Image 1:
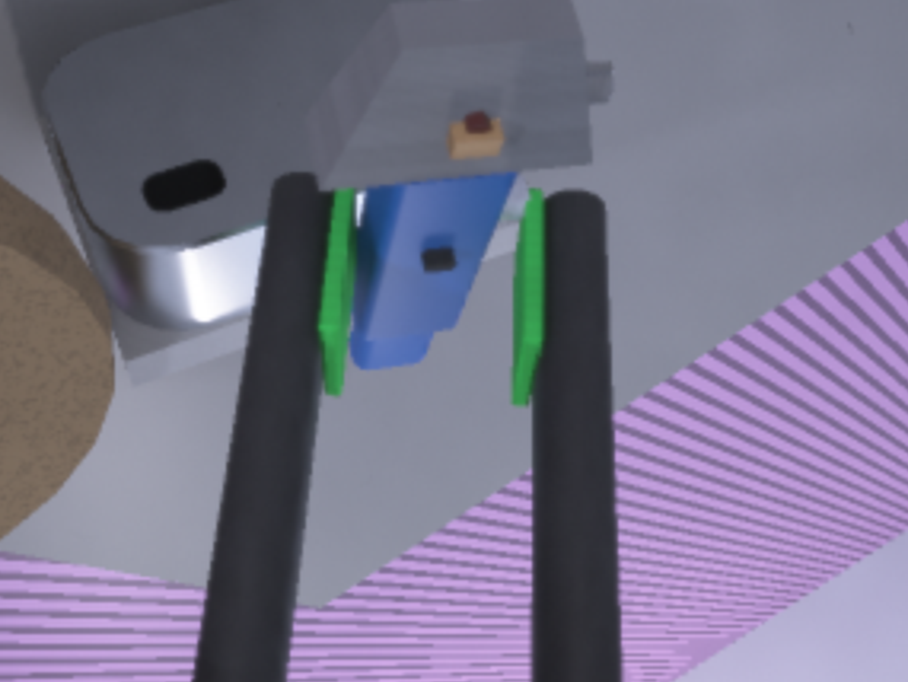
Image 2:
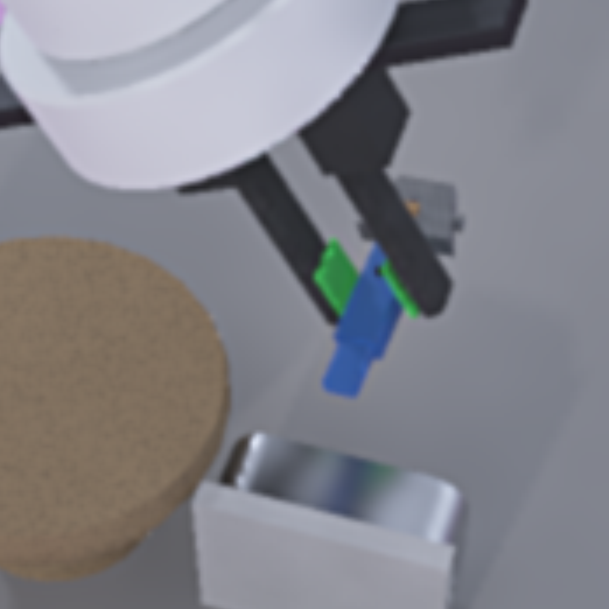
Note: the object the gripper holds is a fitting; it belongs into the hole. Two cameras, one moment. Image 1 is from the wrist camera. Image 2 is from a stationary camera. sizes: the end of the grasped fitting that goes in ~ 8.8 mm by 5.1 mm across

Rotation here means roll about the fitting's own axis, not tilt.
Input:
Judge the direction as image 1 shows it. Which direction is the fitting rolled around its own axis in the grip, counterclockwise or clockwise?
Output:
counterclockwise
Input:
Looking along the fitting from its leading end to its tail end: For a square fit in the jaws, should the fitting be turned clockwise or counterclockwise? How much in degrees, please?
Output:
counterclockwise, 16°
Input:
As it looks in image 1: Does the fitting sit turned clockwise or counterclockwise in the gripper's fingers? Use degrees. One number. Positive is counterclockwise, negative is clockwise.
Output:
+16
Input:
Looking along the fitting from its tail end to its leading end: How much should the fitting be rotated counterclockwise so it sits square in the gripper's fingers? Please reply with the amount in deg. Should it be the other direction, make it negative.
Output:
-16
